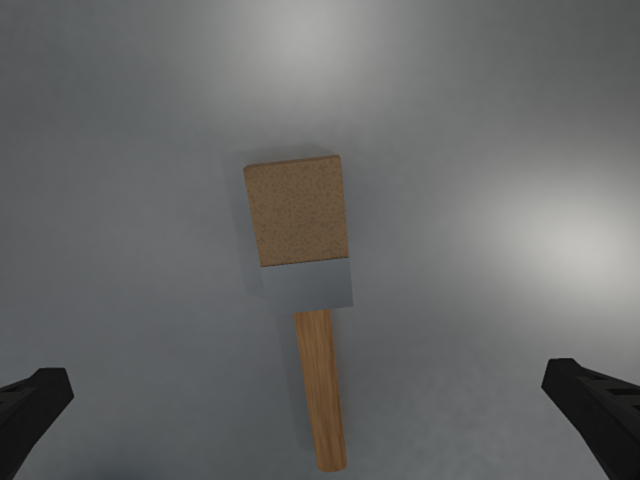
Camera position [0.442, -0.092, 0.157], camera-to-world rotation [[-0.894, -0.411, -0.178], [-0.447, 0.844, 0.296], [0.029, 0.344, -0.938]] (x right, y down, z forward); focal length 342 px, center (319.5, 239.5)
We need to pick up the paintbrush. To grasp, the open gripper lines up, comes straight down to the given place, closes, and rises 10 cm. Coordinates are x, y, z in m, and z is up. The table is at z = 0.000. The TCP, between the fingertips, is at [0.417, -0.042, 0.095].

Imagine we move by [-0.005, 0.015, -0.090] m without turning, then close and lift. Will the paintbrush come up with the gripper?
Yes.
